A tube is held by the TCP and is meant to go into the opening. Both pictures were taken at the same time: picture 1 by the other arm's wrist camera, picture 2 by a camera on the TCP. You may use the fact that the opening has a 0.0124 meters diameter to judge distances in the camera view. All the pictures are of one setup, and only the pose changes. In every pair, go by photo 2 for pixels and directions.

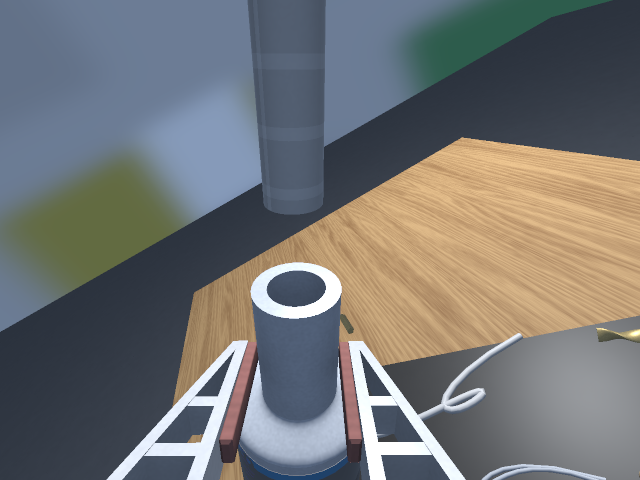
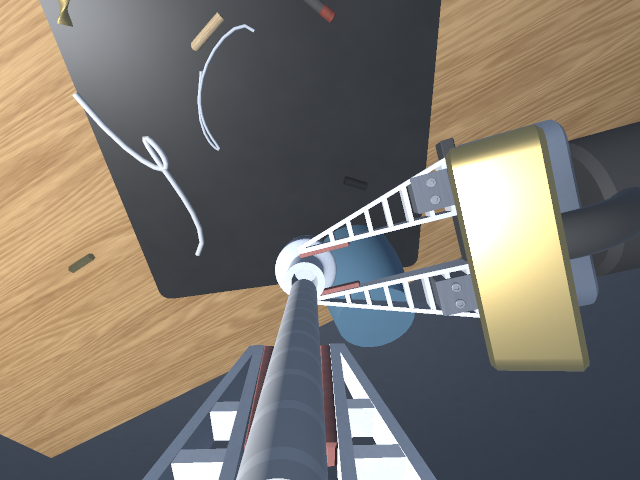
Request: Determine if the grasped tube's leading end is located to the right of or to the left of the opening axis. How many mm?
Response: 0.0 mm
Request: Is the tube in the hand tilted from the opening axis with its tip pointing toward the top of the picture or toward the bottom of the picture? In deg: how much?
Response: 0.0°
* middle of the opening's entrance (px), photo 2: (304, 282)

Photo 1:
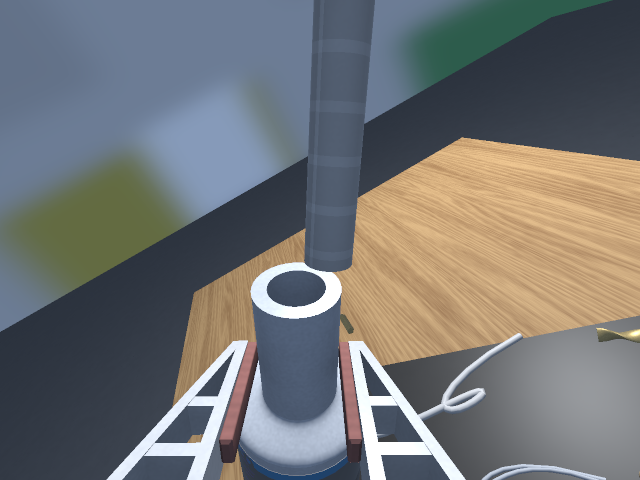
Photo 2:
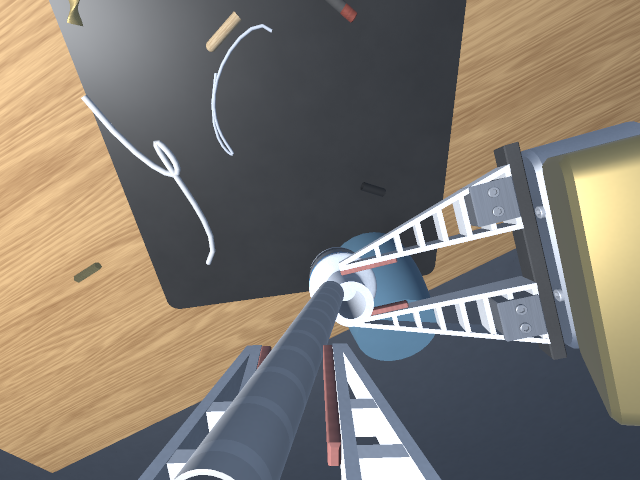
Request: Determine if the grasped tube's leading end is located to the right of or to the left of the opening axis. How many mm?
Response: 8.4 mm left
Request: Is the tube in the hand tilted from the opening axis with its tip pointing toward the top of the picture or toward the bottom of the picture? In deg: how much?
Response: 0.1° up
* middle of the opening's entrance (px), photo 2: (350, 304)

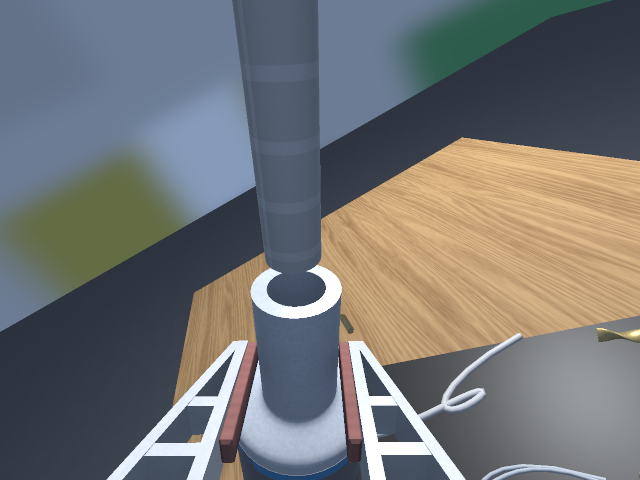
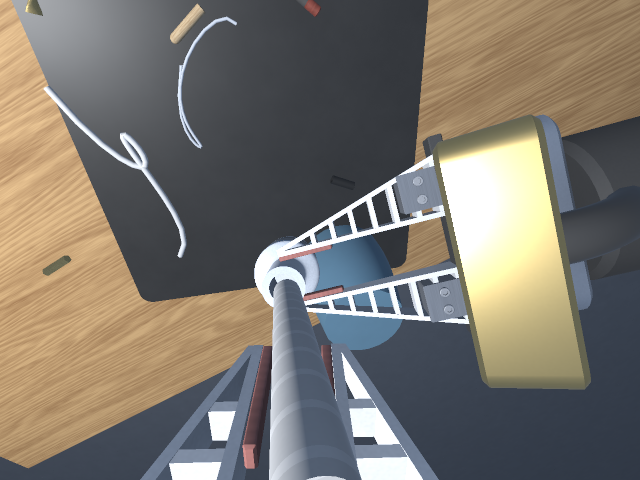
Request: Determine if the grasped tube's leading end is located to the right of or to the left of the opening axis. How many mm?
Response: 1.9 mm right
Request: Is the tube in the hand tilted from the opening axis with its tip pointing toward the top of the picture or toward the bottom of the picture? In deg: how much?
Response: 0.0°
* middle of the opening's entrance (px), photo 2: (283, 288)

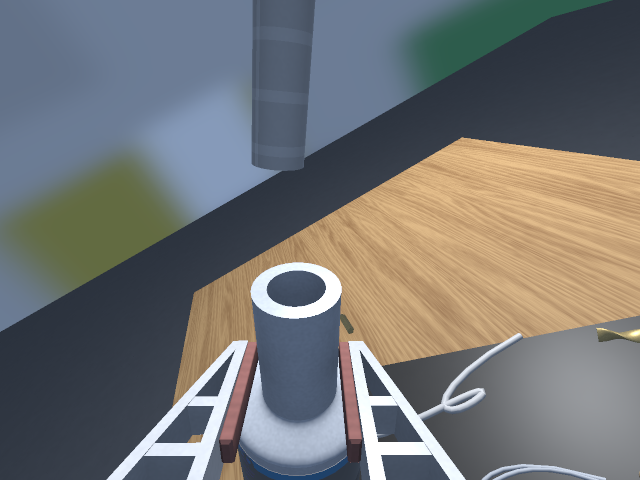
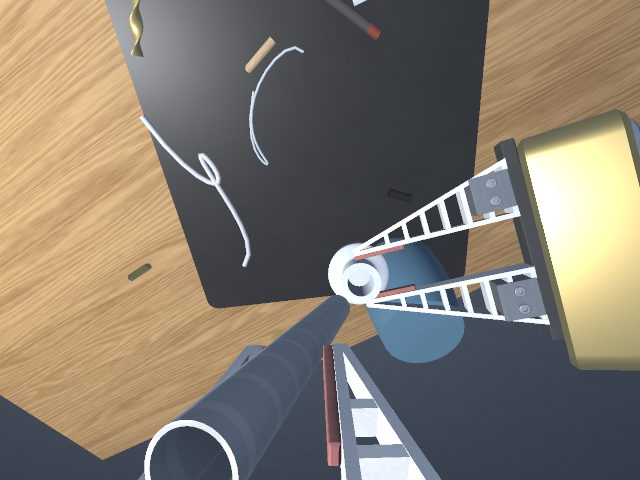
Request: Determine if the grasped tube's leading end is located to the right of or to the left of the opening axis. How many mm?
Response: 10.4 mm left
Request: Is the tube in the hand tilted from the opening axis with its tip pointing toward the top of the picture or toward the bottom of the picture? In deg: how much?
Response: 3.2° down
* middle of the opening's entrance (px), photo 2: (360, 283)

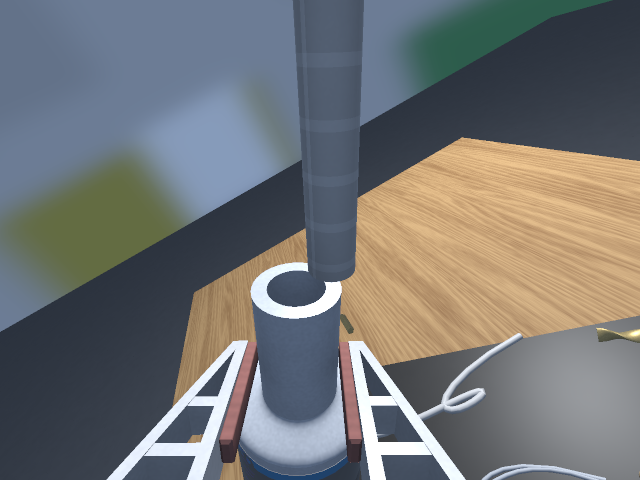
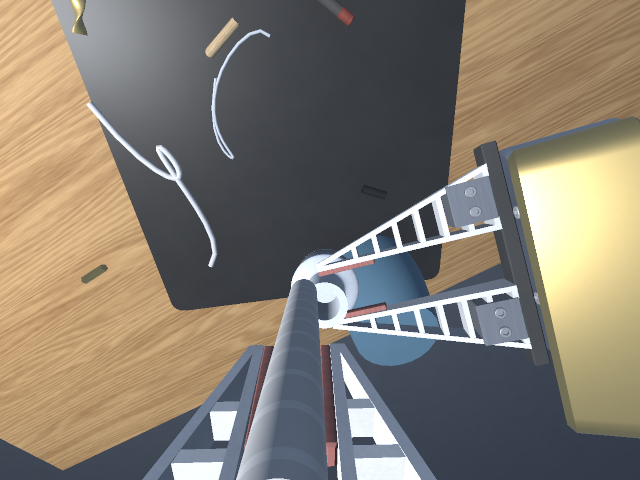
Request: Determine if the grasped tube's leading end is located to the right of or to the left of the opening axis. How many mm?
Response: 8.5 mm left
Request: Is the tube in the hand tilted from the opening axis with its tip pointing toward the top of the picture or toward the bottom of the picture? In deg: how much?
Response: 1.4° up
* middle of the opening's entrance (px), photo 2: (324, 305)
